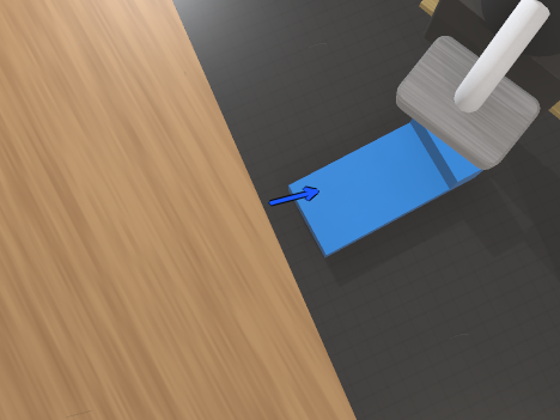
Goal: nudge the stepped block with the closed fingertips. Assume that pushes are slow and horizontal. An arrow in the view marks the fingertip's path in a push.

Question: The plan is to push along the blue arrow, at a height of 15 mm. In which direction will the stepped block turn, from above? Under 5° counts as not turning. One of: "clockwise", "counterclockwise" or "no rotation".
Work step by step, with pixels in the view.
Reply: The push goes from (271, 203) to (315, 191).
In the view, it goes mostly right.
The center of mass is at (397, 173).
The push's line passes through the center of mass.
Pushing right, through the center of mass, slides it with almost no turn.
Answer: no rotation
